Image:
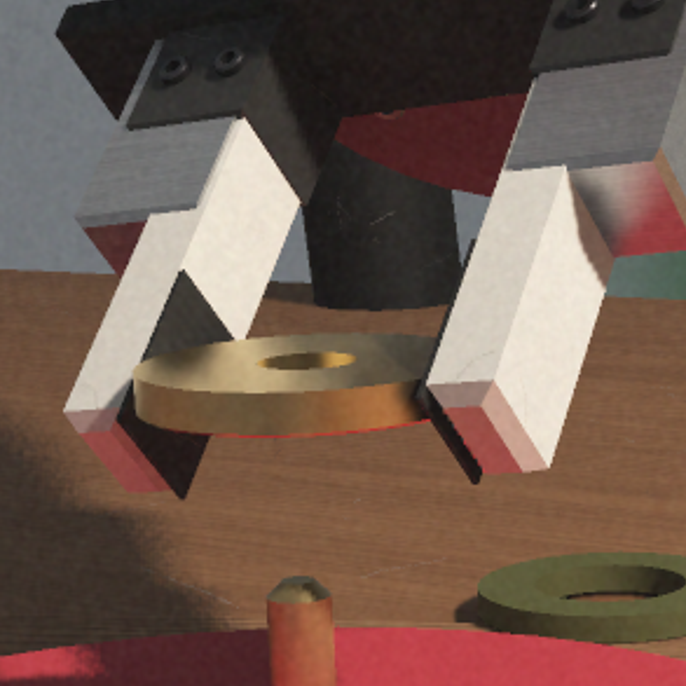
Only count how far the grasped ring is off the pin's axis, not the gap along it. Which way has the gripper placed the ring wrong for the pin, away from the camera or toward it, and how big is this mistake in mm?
Away from the camera, 4 mm.
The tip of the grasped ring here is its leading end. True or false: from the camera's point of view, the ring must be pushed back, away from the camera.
False
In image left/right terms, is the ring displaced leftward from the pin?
No
